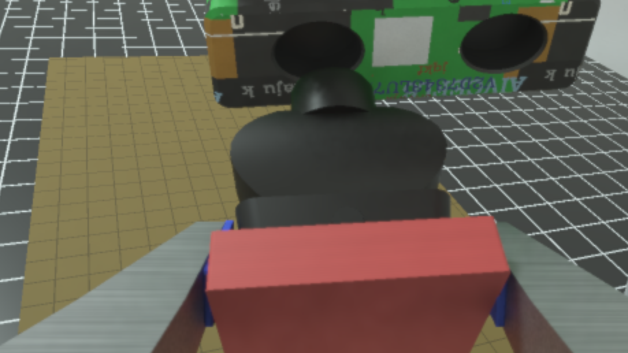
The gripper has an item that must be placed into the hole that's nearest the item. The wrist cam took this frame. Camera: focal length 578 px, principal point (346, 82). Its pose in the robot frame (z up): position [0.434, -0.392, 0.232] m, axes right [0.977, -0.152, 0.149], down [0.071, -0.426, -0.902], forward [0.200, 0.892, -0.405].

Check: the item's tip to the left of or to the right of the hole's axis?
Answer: right
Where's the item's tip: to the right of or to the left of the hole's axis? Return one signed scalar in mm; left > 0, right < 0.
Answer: -2
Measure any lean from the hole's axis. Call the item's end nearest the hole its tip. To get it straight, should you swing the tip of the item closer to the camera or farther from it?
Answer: farther
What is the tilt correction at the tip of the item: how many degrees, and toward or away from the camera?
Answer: 9° away from the camera
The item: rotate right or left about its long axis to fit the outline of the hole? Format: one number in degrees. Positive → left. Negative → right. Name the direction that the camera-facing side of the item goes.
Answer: 0
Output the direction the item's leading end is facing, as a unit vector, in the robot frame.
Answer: [0.01, 0.94, 0.34]
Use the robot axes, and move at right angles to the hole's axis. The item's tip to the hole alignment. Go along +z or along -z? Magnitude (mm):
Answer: +z, 4 mm
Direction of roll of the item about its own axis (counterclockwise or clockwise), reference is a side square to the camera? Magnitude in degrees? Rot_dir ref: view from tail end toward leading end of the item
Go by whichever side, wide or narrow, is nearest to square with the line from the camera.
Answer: clockwise, 5°
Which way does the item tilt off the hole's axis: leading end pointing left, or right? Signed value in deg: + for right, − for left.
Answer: 3
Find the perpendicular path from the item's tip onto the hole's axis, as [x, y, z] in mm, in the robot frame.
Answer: [-3.8, -0.8, 4.1]
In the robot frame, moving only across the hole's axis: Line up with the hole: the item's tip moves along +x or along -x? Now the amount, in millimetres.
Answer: -x, 4 mm
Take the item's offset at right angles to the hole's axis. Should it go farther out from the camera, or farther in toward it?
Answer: Farther in toward the camera, 5 mm.
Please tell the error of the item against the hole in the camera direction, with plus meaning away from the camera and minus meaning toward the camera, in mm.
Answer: +5 mm
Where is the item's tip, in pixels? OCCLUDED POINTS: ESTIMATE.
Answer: (331, 86)
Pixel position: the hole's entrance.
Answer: (318, 53)
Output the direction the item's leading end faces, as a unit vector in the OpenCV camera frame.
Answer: [-0.08, -0.71, 0.70]
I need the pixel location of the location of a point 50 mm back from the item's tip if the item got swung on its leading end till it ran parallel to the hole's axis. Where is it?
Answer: (352, 207)
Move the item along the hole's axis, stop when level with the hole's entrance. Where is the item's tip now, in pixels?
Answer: (327, 65)
